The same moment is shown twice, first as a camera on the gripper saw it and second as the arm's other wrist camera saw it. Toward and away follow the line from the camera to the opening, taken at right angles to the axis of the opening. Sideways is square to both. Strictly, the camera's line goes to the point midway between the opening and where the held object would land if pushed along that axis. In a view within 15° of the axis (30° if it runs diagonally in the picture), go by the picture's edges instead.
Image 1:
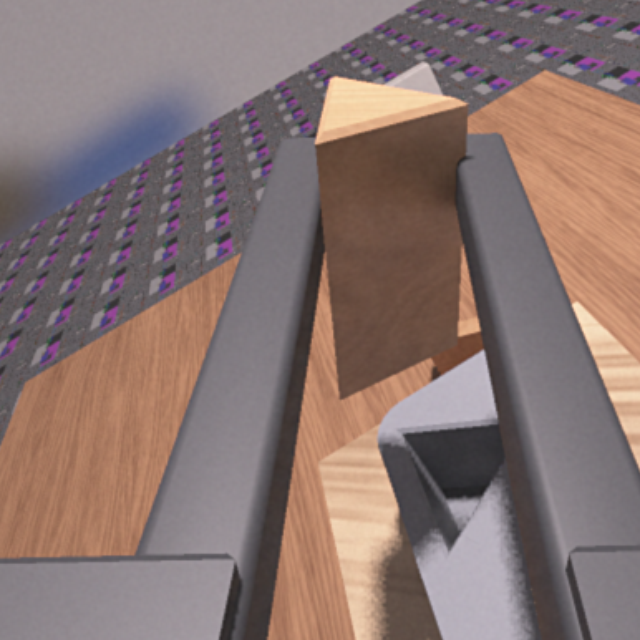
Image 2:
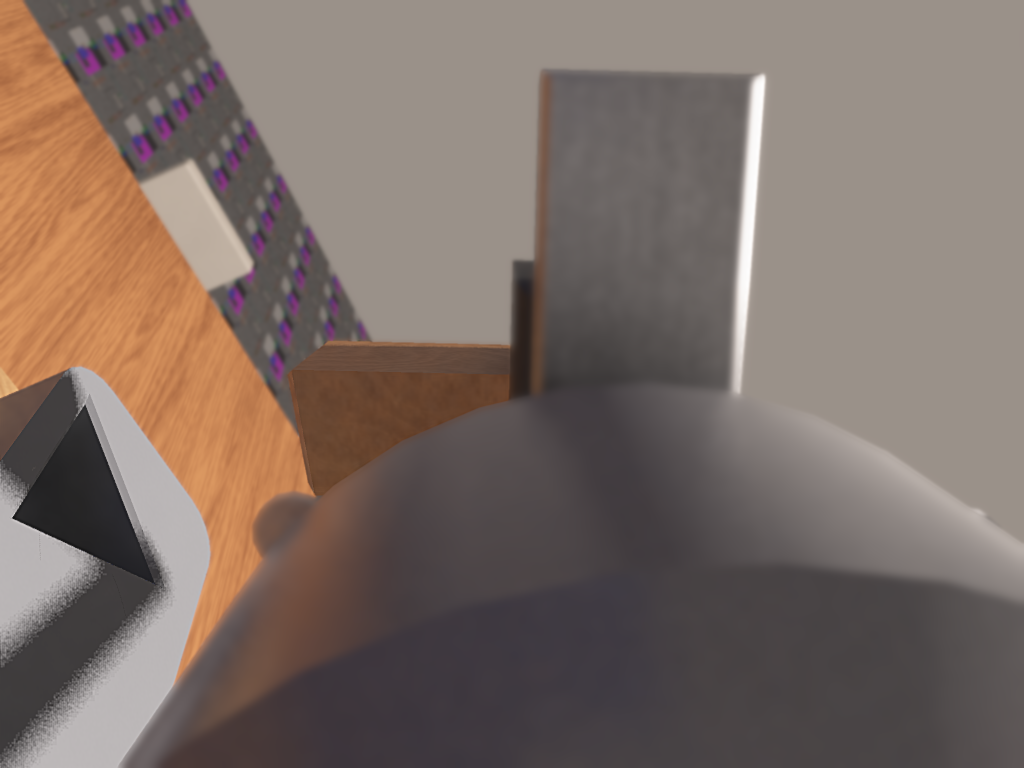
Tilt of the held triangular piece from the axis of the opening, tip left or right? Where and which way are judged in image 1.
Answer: left
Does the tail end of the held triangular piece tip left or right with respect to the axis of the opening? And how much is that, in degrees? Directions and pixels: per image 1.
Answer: right, 22 deg
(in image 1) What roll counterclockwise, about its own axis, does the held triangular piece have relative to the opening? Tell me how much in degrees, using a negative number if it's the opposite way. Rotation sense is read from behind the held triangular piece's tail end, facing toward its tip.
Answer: -17
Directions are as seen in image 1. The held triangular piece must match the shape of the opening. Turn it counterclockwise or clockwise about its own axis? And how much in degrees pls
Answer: counterclockwise, 17 deg
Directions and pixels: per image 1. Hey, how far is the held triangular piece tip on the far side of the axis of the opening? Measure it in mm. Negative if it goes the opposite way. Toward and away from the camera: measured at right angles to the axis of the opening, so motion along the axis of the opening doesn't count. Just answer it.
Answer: 3
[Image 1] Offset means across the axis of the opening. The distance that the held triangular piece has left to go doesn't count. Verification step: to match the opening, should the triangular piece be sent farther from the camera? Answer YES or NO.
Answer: NO
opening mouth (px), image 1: (456, 462)
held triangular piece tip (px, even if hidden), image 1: (382, 350)
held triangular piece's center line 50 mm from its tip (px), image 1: (373, 150)
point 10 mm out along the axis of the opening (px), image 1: (440, 439)
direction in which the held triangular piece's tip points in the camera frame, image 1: [0.03, 0.87, 0.49]
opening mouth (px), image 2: (93, 498)
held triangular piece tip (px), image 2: (305, 401)
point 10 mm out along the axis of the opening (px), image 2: (144, 477)
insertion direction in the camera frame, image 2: [-0.92, 0.38, 0.09]
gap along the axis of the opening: 40 mm
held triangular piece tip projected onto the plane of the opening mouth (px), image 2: (98, 488)
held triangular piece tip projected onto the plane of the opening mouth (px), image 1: (451, 453)
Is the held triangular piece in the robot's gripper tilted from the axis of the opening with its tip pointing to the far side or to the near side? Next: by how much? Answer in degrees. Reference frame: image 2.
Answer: near side, 4 deg
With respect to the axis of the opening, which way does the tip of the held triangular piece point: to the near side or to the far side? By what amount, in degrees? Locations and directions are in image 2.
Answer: near side, 4 deg
